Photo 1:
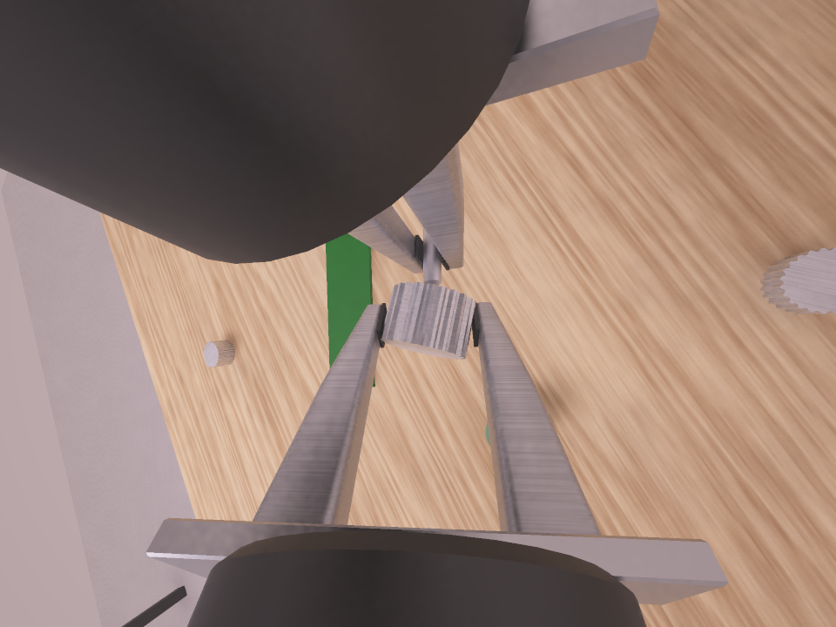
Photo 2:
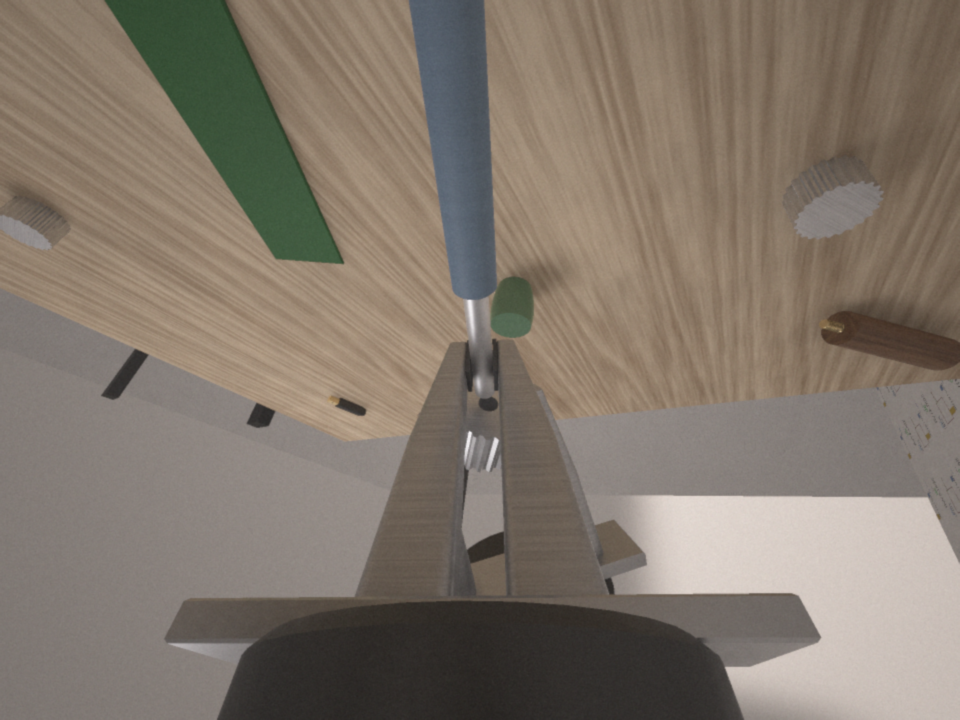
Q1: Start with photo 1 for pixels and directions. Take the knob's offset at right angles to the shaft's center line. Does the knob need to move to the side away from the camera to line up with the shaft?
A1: Yes
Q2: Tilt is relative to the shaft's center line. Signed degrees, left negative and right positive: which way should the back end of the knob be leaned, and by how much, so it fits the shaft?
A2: +12°
